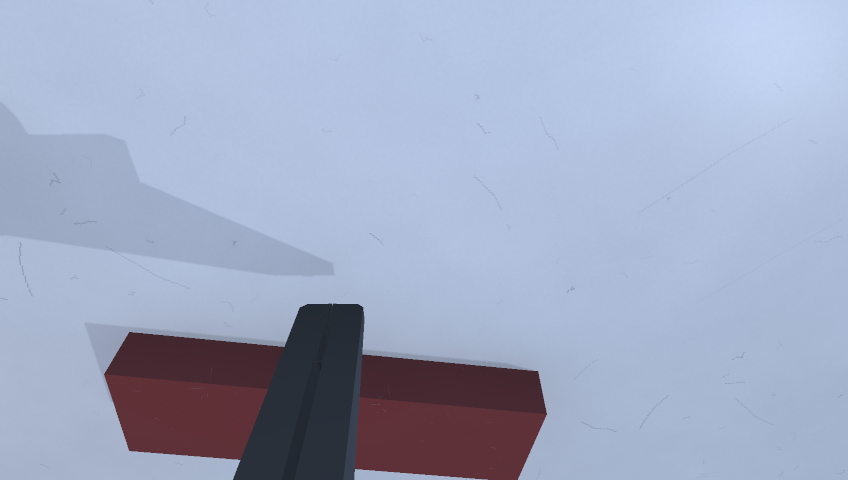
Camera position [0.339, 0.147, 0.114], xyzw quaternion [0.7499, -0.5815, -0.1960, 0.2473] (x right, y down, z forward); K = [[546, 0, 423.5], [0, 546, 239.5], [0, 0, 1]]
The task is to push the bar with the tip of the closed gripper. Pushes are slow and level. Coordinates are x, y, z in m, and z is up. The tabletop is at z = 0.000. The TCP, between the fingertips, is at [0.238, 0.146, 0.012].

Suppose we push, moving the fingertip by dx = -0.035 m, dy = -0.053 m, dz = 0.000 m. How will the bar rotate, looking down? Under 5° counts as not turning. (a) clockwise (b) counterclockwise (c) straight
a

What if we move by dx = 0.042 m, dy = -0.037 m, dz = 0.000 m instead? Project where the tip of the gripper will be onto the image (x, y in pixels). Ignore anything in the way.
[527, 206]
